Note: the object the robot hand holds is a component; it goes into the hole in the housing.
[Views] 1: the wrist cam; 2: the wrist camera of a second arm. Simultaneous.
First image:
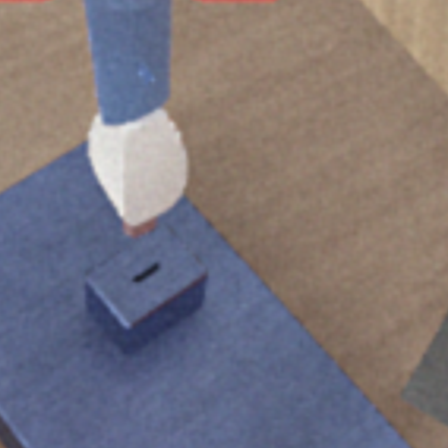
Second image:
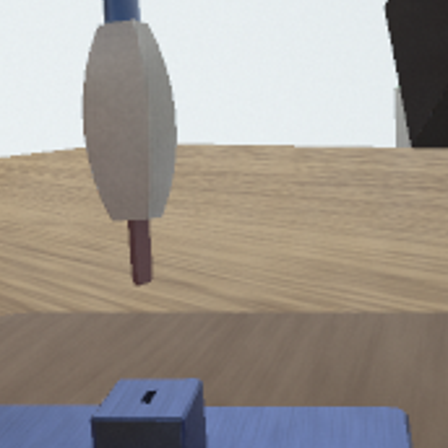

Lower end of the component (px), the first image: x=142, y=231
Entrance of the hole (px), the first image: x=147, y=273
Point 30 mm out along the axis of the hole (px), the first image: x=156, y=168
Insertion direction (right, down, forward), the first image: [-0.02, 0.44, 0.90]
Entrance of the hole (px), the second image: x=148, y=396
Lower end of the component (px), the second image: x=142, y=284
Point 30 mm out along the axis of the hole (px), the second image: x=129, y=165
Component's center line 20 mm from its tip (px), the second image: x=130, y=128
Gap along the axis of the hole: 14.5 mm
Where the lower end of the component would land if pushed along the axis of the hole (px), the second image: x=151, y=393
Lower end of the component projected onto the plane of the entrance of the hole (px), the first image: x=139, y=278
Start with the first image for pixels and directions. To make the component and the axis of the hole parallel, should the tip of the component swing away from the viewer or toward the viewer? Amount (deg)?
Toward, 4°
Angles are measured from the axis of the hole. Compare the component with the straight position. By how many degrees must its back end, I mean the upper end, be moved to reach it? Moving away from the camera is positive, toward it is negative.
+4°
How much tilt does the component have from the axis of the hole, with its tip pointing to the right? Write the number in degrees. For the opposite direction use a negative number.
3
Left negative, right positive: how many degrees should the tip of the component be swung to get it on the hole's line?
-3°
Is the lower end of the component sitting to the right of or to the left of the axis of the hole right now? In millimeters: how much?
Left, 1.2 mm
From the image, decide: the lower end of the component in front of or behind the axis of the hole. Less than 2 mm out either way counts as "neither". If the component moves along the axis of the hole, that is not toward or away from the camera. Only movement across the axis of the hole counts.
neither
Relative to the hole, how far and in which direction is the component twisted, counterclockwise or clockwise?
It's twisted 9° clockwise.
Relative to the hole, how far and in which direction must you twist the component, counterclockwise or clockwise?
Twist it 9° counterclockwise.
